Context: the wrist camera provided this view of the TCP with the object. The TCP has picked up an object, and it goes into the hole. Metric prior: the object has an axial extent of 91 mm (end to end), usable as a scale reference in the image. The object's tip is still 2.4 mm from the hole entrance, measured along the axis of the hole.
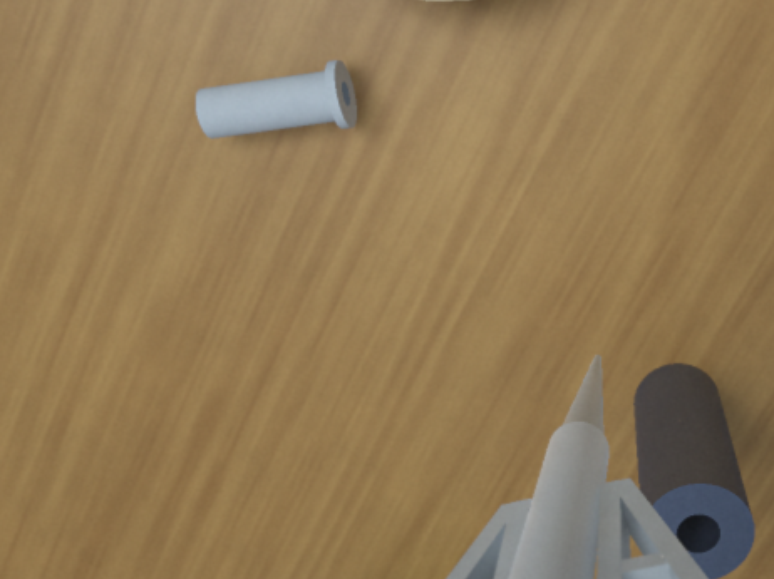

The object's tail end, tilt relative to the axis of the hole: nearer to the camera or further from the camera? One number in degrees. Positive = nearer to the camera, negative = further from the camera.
7

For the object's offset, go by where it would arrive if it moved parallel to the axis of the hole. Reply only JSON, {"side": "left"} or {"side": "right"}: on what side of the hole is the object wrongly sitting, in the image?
{"side": "left"}

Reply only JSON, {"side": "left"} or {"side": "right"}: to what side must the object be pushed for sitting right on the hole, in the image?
{"side": "right"}

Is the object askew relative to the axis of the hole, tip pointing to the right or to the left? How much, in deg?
Right, 2°

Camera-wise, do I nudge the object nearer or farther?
farther

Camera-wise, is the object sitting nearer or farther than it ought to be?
nearer

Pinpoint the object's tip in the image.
[597, 358]

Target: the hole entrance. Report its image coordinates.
[698, 533]

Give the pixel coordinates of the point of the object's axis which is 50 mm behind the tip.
[576, 462]

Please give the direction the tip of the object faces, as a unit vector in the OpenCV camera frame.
[0.04, -0.21, 0.98]

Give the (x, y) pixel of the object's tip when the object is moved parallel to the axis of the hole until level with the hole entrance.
[597, 353]

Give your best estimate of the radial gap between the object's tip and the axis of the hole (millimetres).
41.2 mm
